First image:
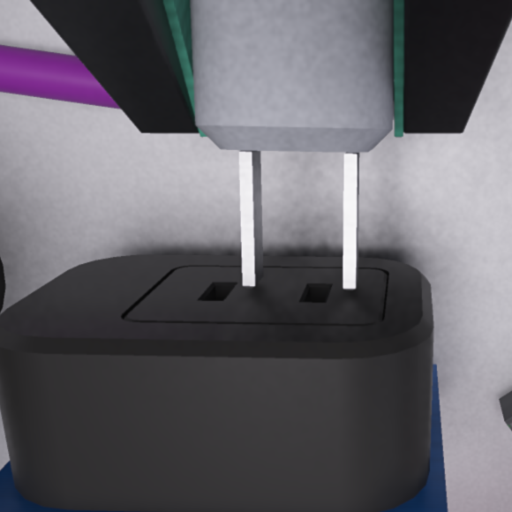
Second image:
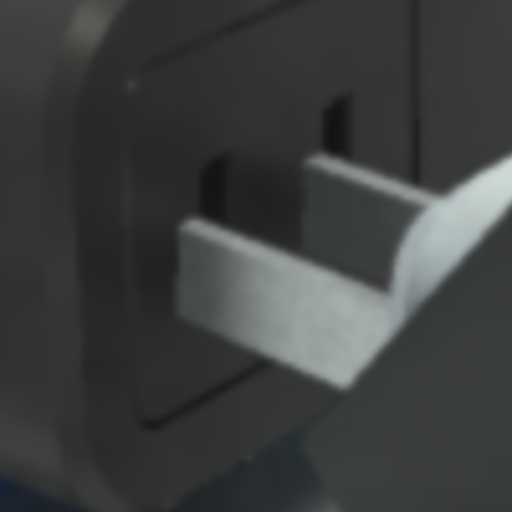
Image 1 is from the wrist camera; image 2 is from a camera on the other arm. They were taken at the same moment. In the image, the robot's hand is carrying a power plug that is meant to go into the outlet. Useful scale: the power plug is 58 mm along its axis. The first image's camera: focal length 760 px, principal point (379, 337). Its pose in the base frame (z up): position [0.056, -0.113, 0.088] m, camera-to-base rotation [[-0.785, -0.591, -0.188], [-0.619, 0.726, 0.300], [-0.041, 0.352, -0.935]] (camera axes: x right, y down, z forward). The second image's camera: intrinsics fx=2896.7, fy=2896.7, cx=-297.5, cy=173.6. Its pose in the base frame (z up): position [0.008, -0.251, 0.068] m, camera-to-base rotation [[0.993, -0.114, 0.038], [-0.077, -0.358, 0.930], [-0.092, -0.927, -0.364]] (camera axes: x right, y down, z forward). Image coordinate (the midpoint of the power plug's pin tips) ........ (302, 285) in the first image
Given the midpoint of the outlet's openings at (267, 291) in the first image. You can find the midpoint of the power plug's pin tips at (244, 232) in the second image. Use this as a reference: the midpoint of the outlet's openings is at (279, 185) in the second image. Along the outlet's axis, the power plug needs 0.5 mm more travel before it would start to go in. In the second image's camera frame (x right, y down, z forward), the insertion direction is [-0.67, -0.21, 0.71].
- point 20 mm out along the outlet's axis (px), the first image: (258, 131)
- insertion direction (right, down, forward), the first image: [0.00, 0.94, 0.35]
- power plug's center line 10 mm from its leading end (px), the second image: (373, 283)
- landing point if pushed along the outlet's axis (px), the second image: (238, 230)
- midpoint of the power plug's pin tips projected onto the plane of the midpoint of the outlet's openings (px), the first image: (302, 288)

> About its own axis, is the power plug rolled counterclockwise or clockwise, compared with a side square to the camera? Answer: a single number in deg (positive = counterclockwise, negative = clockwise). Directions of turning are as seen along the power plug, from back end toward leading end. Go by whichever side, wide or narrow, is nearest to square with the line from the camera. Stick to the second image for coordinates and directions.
33

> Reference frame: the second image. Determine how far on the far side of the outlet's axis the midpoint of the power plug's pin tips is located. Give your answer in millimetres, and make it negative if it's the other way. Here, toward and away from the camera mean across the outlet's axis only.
-3.0

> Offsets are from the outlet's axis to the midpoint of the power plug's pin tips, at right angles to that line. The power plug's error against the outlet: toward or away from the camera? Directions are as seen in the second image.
Toward

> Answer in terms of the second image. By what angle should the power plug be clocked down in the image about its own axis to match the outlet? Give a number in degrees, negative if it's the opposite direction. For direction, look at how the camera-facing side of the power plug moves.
-1

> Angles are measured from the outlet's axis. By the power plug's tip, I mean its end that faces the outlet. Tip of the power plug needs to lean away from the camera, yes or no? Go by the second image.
Yes

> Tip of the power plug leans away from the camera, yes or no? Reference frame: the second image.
No

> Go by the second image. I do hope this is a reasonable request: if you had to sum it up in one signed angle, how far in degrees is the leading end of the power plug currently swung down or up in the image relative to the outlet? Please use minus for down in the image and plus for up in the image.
+5°

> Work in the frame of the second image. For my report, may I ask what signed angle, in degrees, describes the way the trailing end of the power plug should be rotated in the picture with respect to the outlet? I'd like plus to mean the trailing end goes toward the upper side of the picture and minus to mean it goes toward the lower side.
+5°

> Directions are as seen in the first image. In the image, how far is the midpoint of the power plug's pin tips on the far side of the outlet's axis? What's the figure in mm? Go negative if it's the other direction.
0.9

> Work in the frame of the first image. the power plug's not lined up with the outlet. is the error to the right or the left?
to the right
